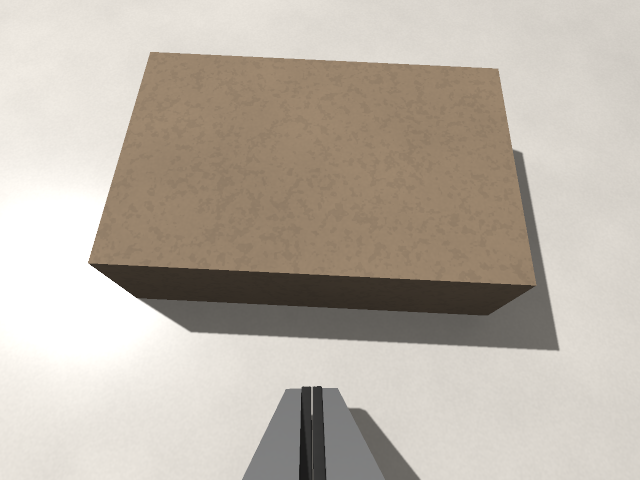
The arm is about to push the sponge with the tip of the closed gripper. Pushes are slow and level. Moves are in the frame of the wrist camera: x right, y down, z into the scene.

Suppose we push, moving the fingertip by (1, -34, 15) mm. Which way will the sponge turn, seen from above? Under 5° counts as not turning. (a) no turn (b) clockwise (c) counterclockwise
a
